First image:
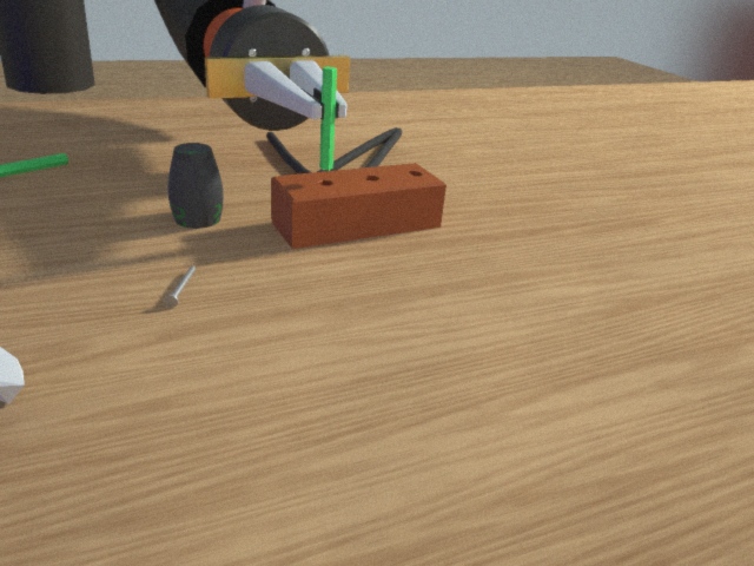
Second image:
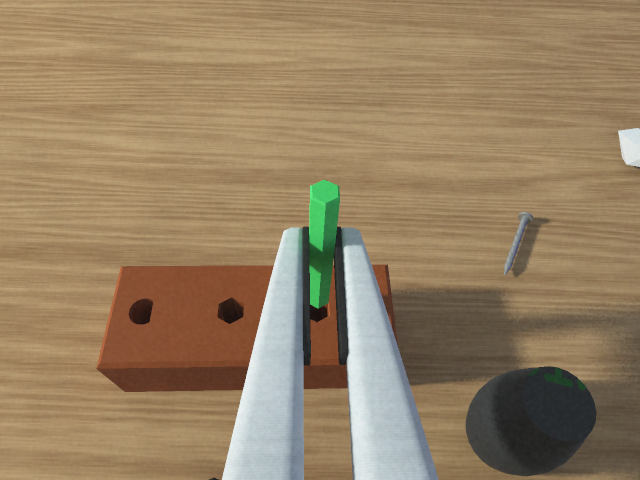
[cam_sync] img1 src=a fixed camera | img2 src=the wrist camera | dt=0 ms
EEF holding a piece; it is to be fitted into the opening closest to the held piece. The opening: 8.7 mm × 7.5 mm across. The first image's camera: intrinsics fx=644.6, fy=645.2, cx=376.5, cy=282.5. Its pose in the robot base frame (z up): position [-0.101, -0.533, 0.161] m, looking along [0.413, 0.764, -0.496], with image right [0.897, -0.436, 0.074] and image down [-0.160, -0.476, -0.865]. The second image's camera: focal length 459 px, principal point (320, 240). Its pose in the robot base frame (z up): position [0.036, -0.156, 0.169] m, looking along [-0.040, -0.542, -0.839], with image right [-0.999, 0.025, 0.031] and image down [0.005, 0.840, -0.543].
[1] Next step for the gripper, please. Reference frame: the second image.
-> It's lined up and straight, so push it straight in.

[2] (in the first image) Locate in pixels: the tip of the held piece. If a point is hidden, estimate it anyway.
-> (326, 168)

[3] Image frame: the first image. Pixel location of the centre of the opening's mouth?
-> (325, 182)

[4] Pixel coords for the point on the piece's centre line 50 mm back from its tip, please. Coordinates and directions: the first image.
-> (329, 75)

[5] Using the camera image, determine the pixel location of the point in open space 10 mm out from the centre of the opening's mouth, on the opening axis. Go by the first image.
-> (326, 165)

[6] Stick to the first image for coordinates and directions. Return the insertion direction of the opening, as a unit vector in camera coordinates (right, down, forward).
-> [-0.07, 0.86, 0.50]

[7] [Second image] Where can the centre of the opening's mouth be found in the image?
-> (317, 309)

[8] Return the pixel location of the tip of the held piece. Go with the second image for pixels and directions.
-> (318, 298)

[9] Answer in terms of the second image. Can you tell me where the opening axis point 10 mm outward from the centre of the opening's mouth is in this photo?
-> (317, 296)

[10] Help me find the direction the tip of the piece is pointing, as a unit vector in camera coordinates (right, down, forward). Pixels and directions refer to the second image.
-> [-0.03, 0.54, 0.84]

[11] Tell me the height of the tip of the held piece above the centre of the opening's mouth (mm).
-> 8.6 mm

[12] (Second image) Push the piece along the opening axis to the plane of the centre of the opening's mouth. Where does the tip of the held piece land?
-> (317, 309)

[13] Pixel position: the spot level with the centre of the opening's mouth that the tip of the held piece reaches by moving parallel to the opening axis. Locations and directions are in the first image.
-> (325, 182)
